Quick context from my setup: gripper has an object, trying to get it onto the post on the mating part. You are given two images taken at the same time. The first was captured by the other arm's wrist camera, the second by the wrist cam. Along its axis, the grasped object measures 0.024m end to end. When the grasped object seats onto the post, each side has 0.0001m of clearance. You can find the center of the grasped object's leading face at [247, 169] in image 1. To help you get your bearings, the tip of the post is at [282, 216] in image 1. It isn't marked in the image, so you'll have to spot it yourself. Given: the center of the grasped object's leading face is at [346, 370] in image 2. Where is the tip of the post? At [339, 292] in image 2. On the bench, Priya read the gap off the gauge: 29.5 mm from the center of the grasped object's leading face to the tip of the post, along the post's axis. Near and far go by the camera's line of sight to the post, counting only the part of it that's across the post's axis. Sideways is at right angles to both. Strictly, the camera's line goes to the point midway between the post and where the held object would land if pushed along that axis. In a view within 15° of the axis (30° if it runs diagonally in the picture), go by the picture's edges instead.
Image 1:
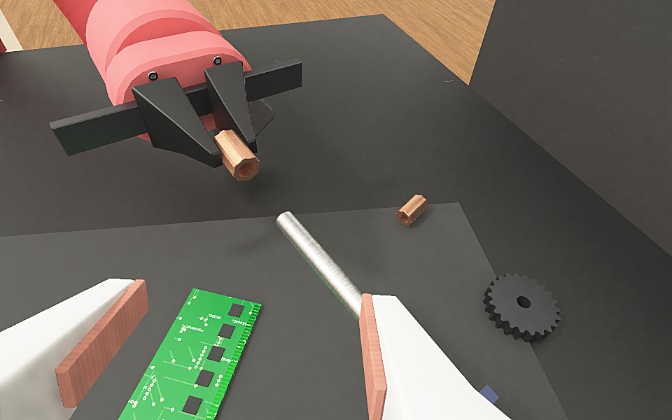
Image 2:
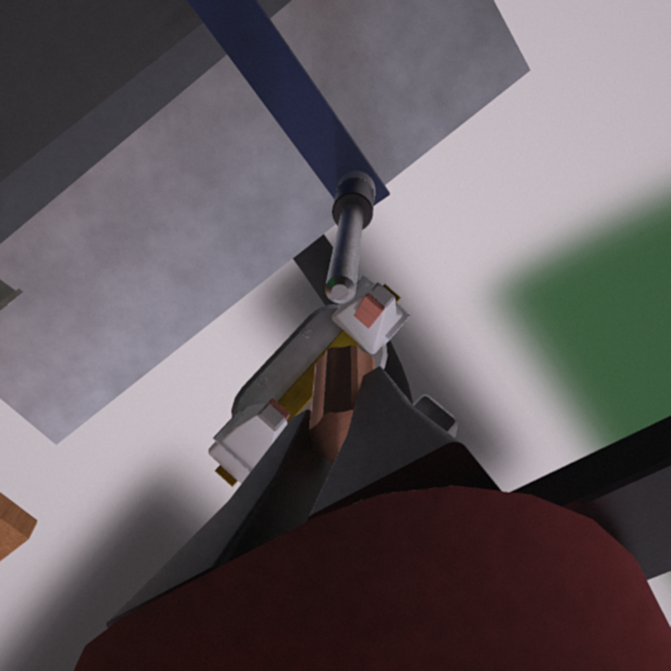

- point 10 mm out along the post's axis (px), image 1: [270, 203]
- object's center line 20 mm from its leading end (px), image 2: [345, 426]
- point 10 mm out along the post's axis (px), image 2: [337, 309]
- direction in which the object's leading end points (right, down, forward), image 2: [0.00, -0.51, 0.86]
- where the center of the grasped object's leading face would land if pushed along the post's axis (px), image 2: [352, 311]
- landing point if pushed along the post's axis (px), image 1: [280, 207]
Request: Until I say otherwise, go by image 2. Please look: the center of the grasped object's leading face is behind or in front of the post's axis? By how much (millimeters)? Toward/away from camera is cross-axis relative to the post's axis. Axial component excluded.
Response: behind, 5 mm
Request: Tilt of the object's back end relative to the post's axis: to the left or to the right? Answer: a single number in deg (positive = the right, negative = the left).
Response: 3
